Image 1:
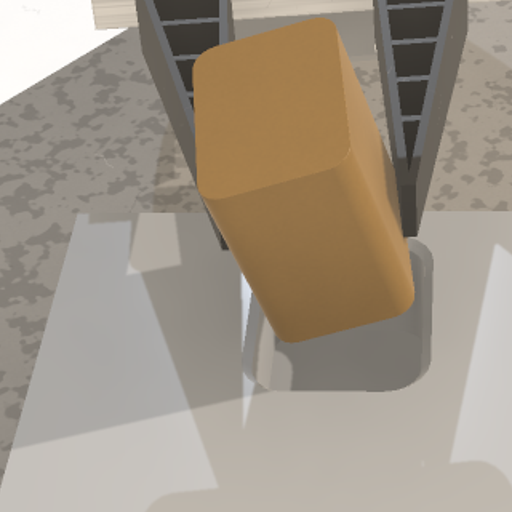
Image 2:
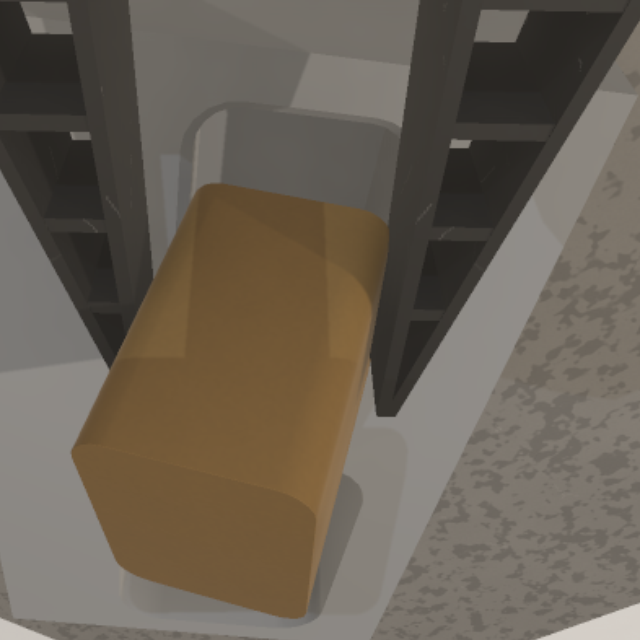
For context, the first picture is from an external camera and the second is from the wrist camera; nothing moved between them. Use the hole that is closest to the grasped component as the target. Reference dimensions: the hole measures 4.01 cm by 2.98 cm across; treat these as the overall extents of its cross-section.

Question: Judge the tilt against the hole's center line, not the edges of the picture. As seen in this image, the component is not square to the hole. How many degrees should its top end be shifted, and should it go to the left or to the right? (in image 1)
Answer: 15 degrees, to the right

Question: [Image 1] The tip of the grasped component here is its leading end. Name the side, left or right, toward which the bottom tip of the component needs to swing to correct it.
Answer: left

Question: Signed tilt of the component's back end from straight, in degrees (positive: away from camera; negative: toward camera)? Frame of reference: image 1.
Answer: -10°

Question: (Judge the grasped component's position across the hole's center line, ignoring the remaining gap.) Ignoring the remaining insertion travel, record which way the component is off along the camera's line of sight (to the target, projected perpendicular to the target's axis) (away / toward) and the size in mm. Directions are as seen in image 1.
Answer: Away, 0.9 mm

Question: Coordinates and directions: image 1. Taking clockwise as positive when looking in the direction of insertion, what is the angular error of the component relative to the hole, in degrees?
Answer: -6°

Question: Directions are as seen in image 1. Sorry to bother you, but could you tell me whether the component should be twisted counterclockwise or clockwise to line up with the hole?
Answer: Clockwise

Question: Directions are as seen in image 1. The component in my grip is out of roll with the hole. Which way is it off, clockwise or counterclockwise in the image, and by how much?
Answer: Counterclockwise, by 6°.
